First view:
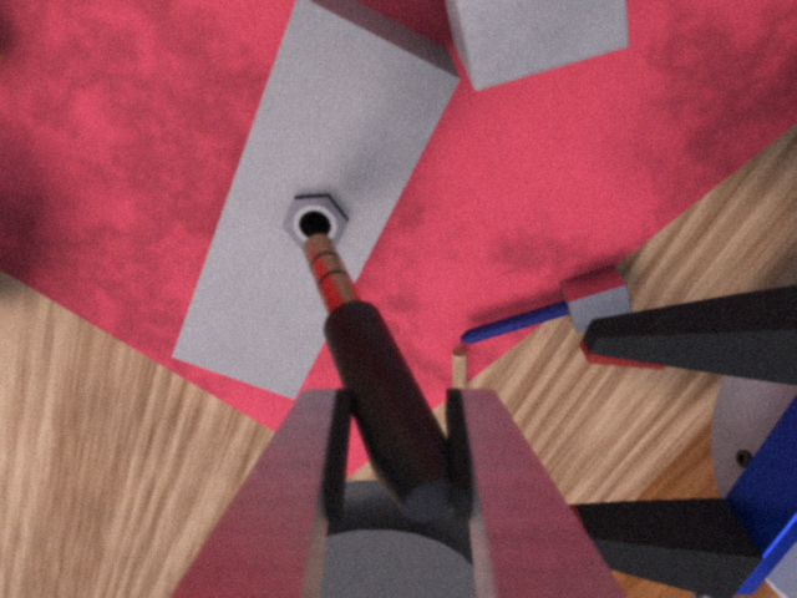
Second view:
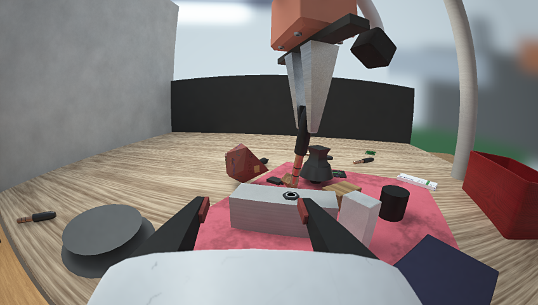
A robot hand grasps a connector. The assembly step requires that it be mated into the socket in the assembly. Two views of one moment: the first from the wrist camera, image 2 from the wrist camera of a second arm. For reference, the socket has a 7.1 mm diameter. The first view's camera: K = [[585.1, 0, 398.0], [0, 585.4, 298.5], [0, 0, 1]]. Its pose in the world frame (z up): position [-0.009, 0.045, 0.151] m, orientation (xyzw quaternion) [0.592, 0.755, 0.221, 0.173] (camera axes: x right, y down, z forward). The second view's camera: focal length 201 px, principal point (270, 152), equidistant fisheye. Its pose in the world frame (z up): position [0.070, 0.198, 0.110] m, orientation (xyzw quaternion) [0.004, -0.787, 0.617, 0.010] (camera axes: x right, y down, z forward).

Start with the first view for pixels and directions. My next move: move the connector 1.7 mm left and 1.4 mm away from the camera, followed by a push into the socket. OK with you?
No. Swing the connector's back end 16° left and 6° away from the camera, pivoting on its tip. Then make that move, and guide it straight in.
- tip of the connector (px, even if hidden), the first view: (317, 246)
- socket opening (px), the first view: (315, 225)
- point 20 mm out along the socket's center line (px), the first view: (302, 270)
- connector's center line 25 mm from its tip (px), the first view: (346, 310)
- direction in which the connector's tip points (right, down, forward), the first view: [-0.30, -0.50, 0.81]
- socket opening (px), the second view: (291, 194)
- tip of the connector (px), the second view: (293, 183)
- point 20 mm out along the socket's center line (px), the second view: (292, 173)
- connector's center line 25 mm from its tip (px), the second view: (299, 158)
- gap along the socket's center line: 11.6 mm
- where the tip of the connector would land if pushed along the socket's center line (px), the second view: (292, 195)
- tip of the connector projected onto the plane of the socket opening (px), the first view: (323, 221)
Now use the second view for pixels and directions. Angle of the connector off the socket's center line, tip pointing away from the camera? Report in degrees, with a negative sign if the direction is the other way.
16
